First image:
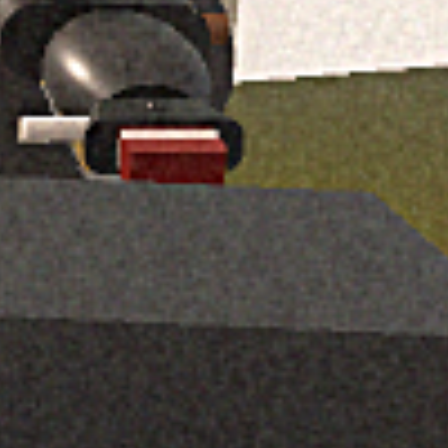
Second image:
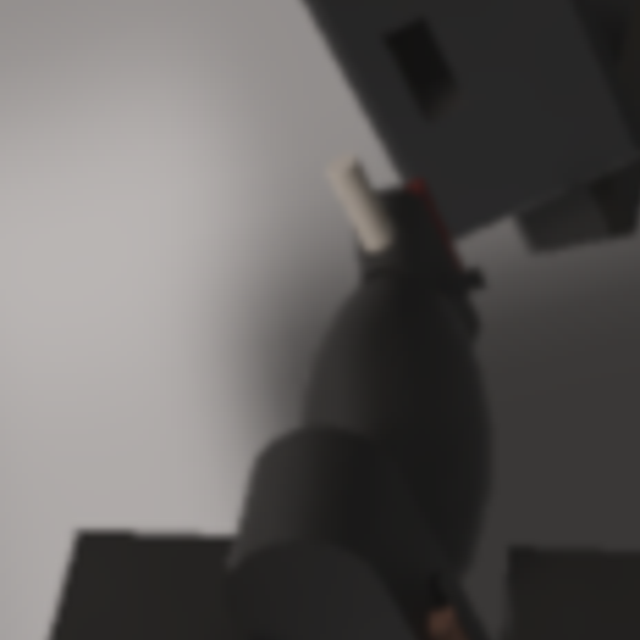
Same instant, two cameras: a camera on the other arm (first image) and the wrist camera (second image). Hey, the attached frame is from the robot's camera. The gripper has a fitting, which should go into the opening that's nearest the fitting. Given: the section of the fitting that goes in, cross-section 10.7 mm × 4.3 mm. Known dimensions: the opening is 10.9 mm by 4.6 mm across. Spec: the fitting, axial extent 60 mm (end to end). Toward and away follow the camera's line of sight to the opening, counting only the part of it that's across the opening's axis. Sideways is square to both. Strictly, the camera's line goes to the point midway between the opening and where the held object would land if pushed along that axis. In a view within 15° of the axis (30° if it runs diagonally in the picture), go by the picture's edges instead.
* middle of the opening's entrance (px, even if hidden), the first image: (141, 257)
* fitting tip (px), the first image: (177, 170)
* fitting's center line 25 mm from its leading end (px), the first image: (135, 96)
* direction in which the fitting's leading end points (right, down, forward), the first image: [0.06, 0.40, -0.91]
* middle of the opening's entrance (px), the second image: (425, 71)
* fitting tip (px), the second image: (424, 229)
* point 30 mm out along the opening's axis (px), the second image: (465, 235)
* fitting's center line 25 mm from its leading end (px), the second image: (404, 387)
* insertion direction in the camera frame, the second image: [-0.08, -0.66, 0.75]
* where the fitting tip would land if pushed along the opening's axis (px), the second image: (404, 135)
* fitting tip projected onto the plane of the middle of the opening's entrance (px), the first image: (202, 210)

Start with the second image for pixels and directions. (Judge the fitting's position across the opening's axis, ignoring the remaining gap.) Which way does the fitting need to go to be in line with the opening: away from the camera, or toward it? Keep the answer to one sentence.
It needs to go toward the camera.

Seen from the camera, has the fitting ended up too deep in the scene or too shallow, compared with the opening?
Too deep

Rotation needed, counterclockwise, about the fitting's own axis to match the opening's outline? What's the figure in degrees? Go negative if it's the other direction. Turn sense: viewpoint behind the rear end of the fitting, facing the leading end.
1.4

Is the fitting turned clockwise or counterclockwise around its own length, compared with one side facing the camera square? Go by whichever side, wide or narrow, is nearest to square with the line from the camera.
counterclockwise

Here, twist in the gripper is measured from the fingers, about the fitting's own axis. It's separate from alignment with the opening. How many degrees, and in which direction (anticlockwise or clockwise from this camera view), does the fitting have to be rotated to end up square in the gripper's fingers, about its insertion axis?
25.8°, clockwise

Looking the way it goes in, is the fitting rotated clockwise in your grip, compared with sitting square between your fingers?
No

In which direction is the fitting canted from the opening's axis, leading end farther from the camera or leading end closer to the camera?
farther

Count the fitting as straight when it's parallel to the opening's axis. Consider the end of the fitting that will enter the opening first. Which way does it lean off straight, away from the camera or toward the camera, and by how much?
Away from the camera, 3.1°

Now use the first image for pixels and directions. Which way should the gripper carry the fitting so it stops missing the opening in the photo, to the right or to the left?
It should carry it to the left.
